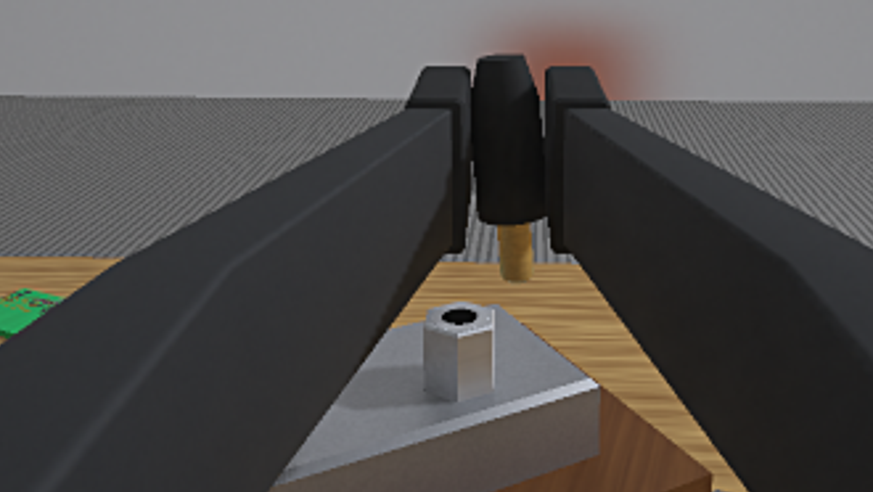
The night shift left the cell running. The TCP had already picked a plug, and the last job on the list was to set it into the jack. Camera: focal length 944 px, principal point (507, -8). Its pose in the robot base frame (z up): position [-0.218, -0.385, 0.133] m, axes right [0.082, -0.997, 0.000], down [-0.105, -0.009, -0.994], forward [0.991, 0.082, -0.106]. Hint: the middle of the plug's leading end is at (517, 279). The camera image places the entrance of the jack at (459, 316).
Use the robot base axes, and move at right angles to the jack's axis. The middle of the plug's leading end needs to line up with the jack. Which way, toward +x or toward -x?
-x
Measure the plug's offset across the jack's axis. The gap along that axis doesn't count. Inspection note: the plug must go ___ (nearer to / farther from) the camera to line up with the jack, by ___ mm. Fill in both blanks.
Nearer to, 2 mm
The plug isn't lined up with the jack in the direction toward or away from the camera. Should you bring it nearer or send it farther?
Nearer
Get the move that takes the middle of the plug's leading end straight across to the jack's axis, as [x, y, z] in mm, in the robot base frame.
[-2.8, 9.2, 0.0]
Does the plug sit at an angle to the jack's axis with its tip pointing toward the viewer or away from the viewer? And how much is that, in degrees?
2° toward
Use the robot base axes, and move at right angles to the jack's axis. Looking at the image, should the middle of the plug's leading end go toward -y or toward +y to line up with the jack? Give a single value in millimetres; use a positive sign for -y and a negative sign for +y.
-9
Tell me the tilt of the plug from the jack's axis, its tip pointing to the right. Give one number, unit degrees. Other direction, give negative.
4
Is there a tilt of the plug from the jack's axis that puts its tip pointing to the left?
no
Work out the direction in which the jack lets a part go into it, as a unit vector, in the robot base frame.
[0.00, 0.00, -1.00]
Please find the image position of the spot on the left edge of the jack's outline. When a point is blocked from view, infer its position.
(441, 317)
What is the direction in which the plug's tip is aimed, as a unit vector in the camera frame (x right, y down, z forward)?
[0.07, 0.99, 0.08]
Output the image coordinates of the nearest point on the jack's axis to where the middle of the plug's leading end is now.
(459, 284)
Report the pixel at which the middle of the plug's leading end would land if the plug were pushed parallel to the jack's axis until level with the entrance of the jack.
(517, 311)
